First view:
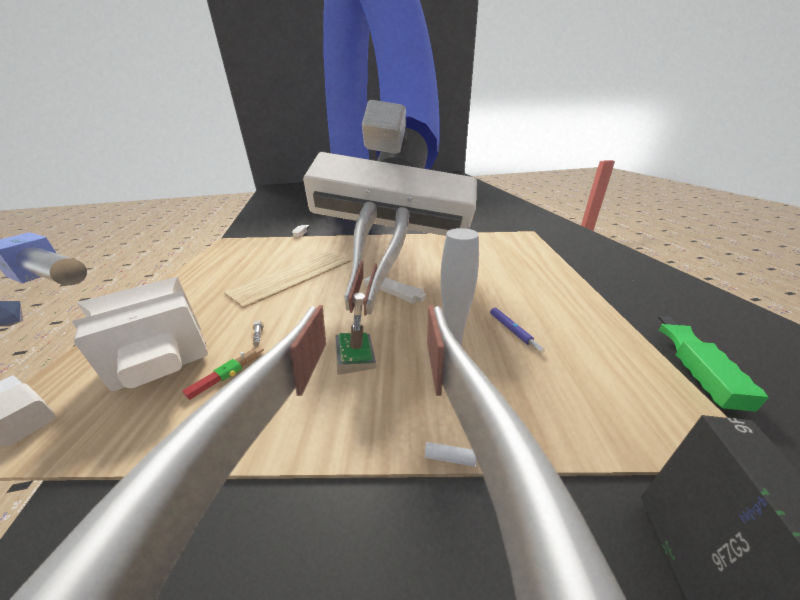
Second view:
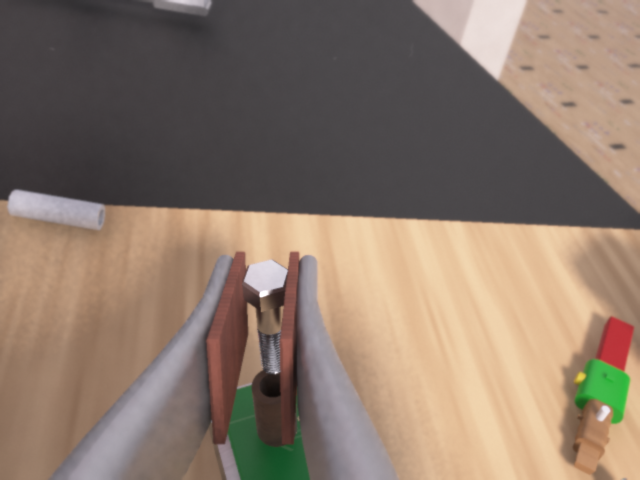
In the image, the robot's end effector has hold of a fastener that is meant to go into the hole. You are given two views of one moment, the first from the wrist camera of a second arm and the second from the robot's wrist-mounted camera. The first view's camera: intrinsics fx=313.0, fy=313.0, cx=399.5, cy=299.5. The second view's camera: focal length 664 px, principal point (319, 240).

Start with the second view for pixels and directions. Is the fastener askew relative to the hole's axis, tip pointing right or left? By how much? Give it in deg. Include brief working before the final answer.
Tip at (273, 364)
20 mm back along its center line: (267, 298)
If it were straight, that would be at (268, 297)
The difference has a component of 0.1 px left
At about 5.62 px/mm, that's 0.1 / 5.62 = 0.0 mm
Its back end leans asin(0.0 / 20) = 0° that way
Final answer: 0°
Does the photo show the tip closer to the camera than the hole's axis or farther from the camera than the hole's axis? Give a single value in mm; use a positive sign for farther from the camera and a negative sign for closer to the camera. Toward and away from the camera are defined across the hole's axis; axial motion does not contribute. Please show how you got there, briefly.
The second view: tip at (273, 364), hole at (273, 385)
The first view: tip at (356, 328), hole at (357, 327)
Let g be the gap along the axis, d the offset away from the second view's camera, and s the offset to the right in the second view
s ≈ 0.3 mm
In the second view it looks 4.1 mm out along the axis: 0.56 g + 0.83 d = 4.1
In the first view it looks -1.2 mm out along the axis: 0.81 g - 0.58 d + 0.04 s = -1.2
Solving: g = 1.4 mm, d = 4.0 mm
Final answer: 4.0
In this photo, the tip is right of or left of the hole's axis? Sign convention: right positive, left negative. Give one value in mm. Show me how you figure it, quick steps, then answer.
Tip at (273, 364), hole at (273, 385)
Gap along the axis ≈ 1.4 mm
Pushed straight in, it lands at (273, 368)
Its miss has a component of 1.7 px right
Scale that way ≈ 5.05 px/mm
Offset = 1.7 / 5.05 = 0.3 mm
Final answer: 0.3
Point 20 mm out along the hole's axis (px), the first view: (359, 302)
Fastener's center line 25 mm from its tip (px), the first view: (359, 296)
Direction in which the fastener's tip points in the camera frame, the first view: [-0.14, 0.86, 0.49]
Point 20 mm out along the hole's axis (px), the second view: (267, 320)
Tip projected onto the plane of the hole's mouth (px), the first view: (356, 330)
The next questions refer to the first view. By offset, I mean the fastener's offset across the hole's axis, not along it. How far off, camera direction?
4.0 mm too close to the camera.
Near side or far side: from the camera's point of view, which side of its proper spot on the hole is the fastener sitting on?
Near side
